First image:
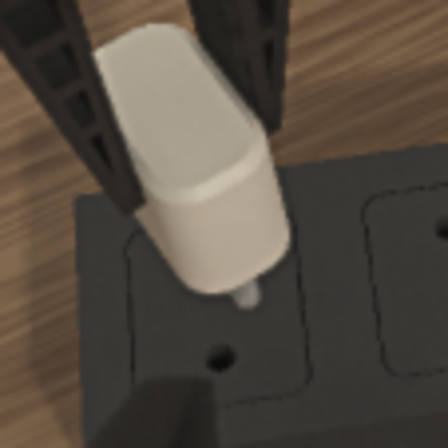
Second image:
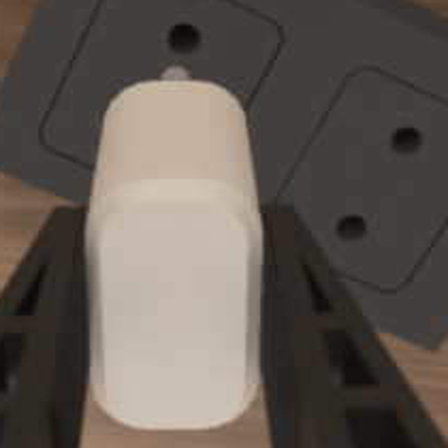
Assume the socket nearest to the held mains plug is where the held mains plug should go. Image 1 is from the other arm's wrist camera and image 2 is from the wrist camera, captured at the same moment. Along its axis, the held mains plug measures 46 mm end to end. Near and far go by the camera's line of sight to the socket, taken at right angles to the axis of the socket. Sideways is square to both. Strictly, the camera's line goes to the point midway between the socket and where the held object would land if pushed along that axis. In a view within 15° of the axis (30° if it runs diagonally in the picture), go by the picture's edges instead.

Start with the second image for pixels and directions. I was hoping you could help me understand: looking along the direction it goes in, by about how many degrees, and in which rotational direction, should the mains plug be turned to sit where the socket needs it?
26° clockwise
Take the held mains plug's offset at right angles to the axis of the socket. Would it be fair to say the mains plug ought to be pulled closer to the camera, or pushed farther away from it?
pulled
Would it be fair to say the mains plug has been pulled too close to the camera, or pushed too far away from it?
pushed
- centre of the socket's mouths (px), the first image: (216, 309)
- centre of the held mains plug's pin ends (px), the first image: (218, 256)
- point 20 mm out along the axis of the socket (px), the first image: (197, 252)
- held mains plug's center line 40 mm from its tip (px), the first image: (176, 126)
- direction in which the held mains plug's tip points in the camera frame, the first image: [-0.01, 0.54, 0.84]
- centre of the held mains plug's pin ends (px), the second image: (175, 137)
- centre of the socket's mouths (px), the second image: (159, 87)
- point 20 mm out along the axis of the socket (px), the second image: (157, 137)
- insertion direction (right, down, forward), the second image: [-0.02, -0.37, 0.93]
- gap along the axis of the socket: 17.4 mm
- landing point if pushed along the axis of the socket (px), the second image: (175, 94)
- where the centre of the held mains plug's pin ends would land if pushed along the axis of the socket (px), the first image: (233, 306)
